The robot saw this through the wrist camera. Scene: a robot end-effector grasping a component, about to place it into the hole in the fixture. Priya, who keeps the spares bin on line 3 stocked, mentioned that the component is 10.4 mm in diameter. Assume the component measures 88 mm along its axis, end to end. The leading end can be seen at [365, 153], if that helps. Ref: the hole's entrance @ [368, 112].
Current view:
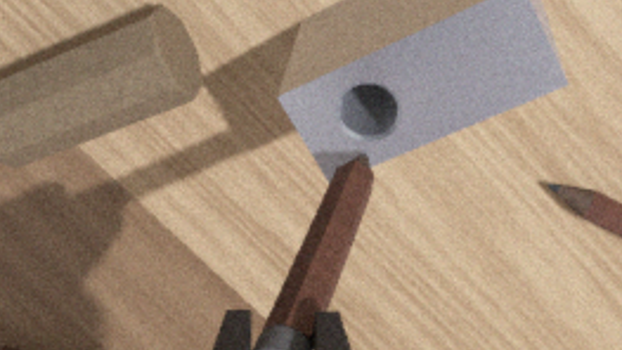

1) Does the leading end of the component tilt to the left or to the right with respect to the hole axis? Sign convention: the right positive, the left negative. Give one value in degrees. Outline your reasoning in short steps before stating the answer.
Leading end at [365, 153]
50 mm back along its center line: [321, 260]
If it were straight, that would be at [352, 265]
The difference has a component of 31.6 px to the left
At about 4.75 px/mm, that's 31.6 / 4.75 = 6.7 mm
Its rear end leans asin(6.7 / 50) = 8° that way, so its leading end points to the right
So: 8

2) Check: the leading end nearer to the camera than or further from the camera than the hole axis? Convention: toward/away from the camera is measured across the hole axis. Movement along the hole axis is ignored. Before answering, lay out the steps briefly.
Leading end at [365, 153], hole at [368, 112]
Gap along the axis ≈ 2.3 mm
Pushed straight in, it lands at [365, 149]
Its miss has a component of 37.6 px further from the camera
Scale that way ≈ 3.49 px/mm
Offset = 37.6 / 3.49 = 10.8 mm
So: Further

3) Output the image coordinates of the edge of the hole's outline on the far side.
[365, 137]

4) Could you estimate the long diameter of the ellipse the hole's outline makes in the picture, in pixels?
59 px

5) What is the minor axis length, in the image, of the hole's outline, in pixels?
52 px

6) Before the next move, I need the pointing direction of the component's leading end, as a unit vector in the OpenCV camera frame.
[0.27, -0.47, 0.84]

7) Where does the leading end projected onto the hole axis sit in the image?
[367, 116]
